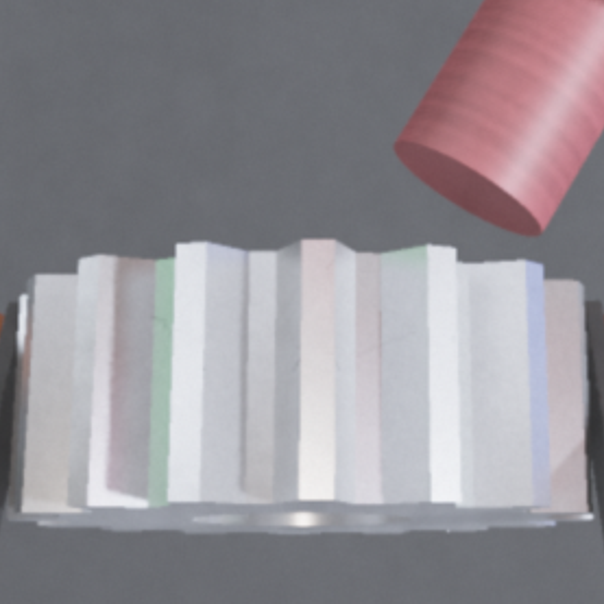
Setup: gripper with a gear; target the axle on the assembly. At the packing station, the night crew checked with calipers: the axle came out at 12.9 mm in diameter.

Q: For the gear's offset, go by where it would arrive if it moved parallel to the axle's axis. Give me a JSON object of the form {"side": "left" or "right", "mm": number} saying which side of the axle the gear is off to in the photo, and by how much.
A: {"side": "left", "mm": 6}
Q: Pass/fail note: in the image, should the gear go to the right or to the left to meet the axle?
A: To the right
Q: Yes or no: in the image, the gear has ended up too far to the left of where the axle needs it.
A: Yes
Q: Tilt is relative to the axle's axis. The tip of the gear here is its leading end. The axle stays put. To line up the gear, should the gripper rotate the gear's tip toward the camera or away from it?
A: Rotate the tip 5° toward the camera.
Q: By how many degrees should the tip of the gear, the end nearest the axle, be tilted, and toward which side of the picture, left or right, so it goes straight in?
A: 31° to the right
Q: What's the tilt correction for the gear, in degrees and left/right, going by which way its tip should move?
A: 31° right
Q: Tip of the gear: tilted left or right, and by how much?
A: Left by 31°
